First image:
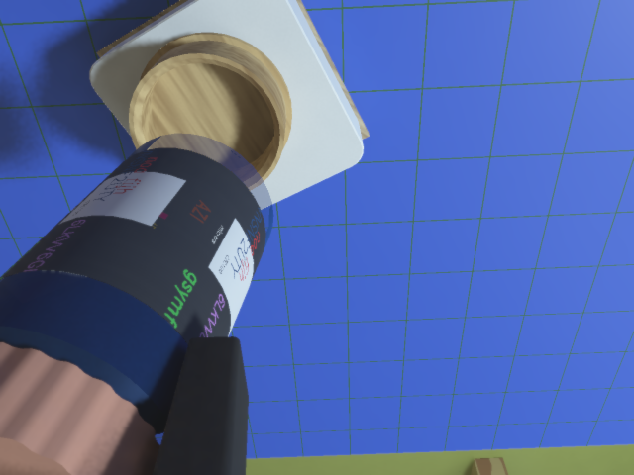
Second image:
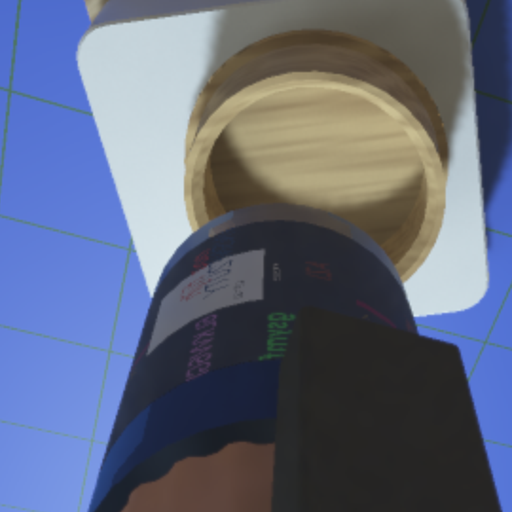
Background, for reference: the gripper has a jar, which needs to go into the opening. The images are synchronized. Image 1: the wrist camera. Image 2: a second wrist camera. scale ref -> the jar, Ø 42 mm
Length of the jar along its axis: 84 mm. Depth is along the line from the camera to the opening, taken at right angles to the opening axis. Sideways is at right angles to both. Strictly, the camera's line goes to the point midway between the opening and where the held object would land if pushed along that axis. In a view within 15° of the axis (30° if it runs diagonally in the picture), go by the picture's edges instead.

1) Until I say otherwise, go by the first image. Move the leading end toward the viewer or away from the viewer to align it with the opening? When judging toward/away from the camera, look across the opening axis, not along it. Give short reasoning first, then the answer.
The first image: leading end at [199, 202], opening at [207, 132]
The second image: leading end at [282, 323], opening at [316, 201]
Let g be the gap along the axis, d the offset away from the first image's camera, and s the offset to the right in the first image
s ≈ 5.3 mm
In the first image it looks 18.3 mm out along the axis: 0.43 g + 0.9 d - 0.03 s = 18.3
In the second image it looks 20.1 mm out along the axis: 0.43 g - 0.59 d + 0.68 s = 20.1
Solving: g = 40.2 mm, d = 1.3 mm
Answer: toward

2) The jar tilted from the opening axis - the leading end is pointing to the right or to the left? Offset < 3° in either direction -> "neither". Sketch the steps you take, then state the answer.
Leading end at [199, 202]
50 mm back along its center line: [111, 332]
If it were straight, that would be at [152, 335]
The difference has a component of 39.8 px to the left
At about 5.4 px/mm, that's 39.8 / 5.4 = 7.4 mm
Its tail end leans asin(7.4 / 50) = 9° that way, so its leading end points to the right
Answer: right
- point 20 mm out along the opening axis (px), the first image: [196, 158]
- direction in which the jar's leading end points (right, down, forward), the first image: [0.15, -0.55, 0.82]
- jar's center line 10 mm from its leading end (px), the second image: [282, 349]
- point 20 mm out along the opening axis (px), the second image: [313, 249]
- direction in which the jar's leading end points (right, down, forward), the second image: [-0.11, -0.46, 0.88]
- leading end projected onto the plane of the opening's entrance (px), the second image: [292, 214]
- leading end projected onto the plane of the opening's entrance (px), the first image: [221, 142]

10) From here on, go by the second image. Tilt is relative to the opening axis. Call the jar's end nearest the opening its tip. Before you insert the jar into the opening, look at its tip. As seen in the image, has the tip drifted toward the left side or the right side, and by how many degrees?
The left side, 2 degrees

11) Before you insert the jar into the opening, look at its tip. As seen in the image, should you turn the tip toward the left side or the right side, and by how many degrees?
The right side, 2 degrees
